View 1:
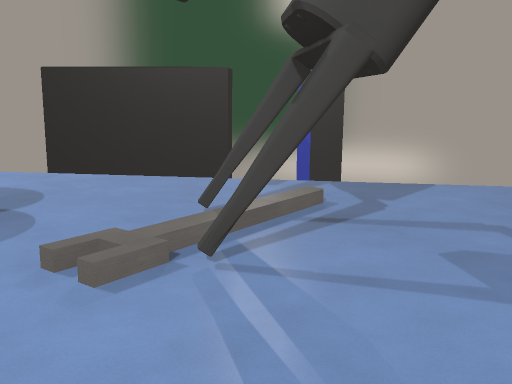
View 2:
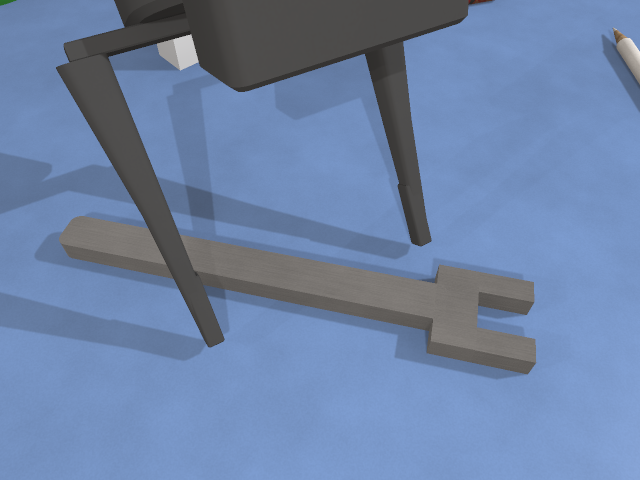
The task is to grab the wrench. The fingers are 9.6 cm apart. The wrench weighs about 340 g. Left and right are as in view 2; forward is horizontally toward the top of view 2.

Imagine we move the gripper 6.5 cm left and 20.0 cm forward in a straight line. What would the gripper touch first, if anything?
The wrench
